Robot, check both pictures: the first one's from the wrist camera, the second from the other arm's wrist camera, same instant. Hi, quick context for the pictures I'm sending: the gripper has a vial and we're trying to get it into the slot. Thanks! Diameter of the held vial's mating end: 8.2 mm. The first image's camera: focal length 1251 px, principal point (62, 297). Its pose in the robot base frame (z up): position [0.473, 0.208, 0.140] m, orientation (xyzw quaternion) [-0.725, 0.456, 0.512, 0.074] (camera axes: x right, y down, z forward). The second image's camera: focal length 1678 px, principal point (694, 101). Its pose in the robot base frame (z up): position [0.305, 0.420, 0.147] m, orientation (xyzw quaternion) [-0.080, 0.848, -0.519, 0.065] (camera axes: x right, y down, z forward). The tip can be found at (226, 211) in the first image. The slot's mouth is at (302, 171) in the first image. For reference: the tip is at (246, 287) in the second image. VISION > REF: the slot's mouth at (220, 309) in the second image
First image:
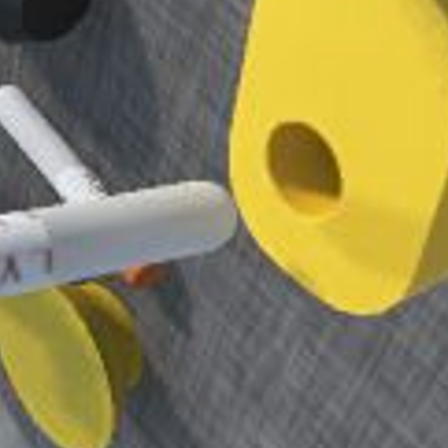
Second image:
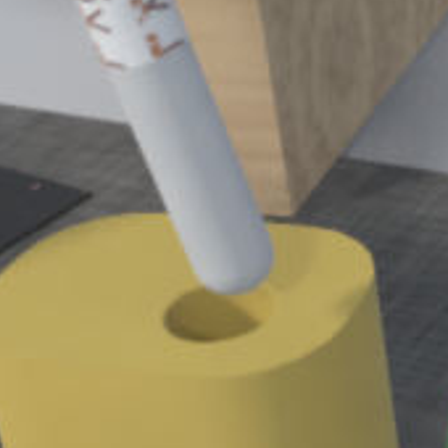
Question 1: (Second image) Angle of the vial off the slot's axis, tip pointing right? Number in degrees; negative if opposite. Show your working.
Tip at (246, 287)
30 mm back along its center line: (138, 31)
If it were straight, that would be at (199, 23)
The difference has a component of 61.5 px left
At about 10.93 px/mm, that's 61.5 / 10.93 = 5.6 mm
Its rear end leans asin(5.6 / 30) = 11° that way, so its tip points right
Answer: 11
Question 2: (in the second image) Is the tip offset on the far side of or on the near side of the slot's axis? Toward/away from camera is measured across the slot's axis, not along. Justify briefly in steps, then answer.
The second image: tip at (246, 287), slot at (220, 309)
The first image: tip at (226, 211), slot at (302, 171)
Let g be the gap along the axis, d the offset away from the second image's camera, and s the offset to the right in the second image
s ≈ 3.0 mm
In the second image it looks 1.7 mm out along the axis: 0.85 g + 0.53 d = 1.7
In the first image it looks 9.8 mm out along the axis: 0.77 g - 0.61 d + 0.2 s = 9.8
Solving: g = 6.4 mm, d = -7.0 mm
Answer: near side
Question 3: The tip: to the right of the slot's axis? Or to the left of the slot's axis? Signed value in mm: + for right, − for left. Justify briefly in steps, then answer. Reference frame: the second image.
Tip at (246, 287), slot at (220, 309)
Gap along the axis ≈ 6.4 mm
Pushed straight in, it lands at (255, 338)
Its miss has a component of 29.4 px right
Scale that way ≈ 9.75 px/mm
Offset = 29.4 / 9.75 = 3.0 mm
Answer: 3.0
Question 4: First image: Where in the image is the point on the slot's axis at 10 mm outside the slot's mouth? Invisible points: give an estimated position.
(237, 199)
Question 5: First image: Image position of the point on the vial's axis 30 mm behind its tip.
(14, 253)
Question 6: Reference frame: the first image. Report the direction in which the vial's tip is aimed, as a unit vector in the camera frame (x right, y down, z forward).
[0.81, -0.19, 0.56]
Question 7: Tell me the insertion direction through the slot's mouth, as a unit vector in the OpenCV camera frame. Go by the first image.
[0.81, -0.36, 0.47]
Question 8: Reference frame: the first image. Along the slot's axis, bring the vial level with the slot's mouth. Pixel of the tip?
(266, 193)
